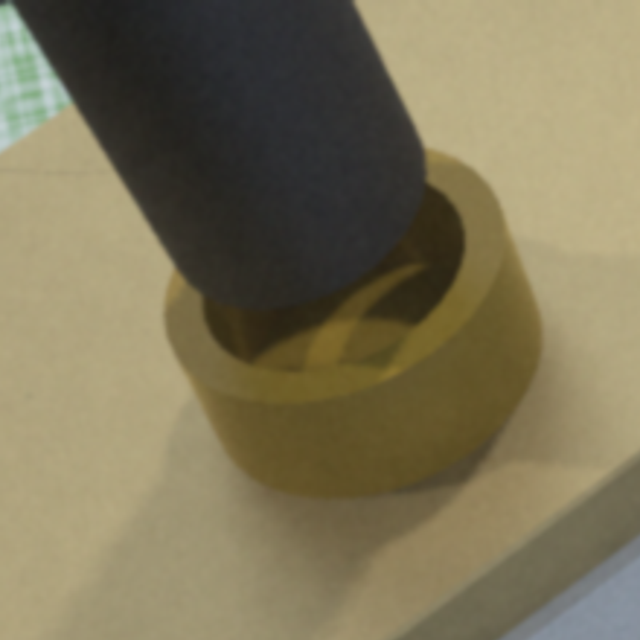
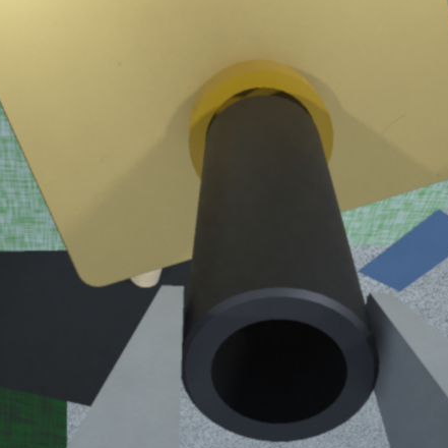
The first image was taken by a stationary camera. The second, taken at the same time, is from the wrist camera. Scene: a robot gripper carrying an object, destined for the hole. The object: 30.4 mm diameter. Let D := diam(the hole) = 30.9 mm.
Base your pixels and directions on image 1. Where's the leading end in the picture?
(295, 196)
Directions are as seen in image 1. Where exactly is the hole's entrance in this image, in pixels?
(332, 269)
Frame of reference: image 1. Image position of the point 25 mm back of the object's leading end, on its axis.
(209, 42)
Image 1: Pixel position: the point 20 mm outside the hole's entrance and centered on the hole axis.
(273, 136)
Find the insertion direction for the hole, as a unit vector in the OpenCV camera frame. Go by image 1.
[0.26, 0.59, 0.77]
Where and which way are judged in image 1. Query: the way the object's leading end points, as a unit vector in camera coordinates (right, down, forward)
[0.28, 0.48, 0.83]
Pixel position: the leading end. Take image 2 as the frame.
(262, 150)
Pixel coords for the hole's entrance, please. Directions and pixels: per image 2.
(261, 142)
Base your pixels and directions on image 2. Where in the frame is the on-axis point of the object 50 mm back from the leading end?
(270, 253)
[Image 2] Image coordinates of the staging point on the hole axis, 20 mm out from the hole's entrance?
(268, 166)
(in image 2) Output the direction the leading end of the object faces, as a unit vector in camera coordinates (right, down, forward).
[0.06, -0.45, 0.89]
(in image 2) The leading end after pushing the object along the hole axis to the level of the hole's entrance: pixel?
(259, 138)
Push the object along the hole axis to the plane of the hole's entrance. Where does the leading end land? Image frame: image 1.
(325, 265)
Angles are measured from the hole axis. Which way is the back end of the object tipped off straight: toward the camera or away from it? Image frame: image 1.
The back end is tipped toward the camera.
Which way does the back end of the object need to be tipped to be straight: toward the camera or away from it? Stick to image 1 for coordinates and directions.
The back end needs to be tipped away from the camera.
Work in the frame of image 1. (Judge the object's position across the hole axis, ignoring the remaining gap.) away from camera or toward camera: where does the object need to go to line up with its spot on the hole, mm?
toward camera, 1.1 mm
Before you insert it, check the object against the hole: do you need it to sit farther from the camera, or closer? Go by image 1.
Closer
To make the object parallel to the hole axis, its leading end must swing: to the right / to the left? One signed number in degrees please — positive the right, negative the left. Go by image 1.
-4
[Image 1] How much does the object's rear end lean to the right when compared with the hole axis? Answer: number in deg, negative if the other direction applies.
-4
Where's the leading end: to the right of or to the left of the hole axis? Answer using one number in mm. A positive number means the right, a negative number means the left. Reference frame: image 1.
-0.5
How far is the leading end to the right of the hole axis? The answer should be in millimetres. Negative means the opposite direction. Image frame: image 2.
-0.2
